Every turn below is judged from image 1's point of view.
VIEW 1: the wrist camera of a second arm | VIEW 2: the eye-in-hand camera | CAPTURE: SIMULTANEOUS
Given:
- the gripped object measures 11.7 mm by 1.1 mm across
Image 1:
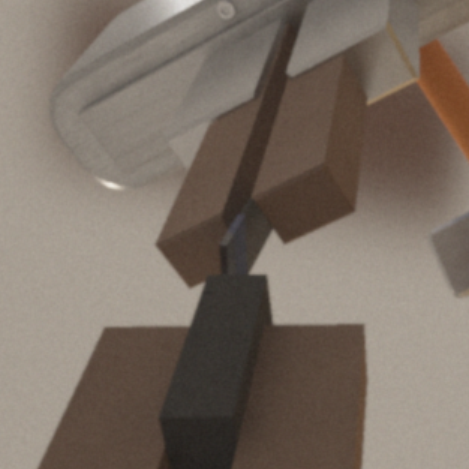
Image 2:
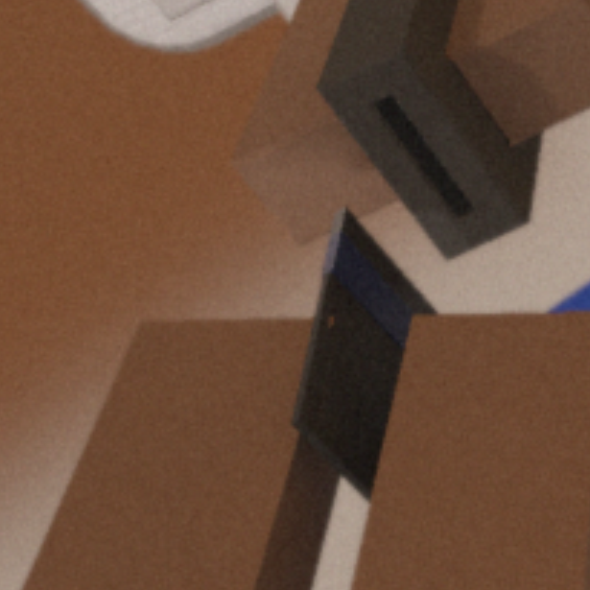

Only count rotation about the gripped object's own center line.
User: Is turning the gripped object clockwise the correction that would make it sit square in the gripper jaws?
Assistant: No
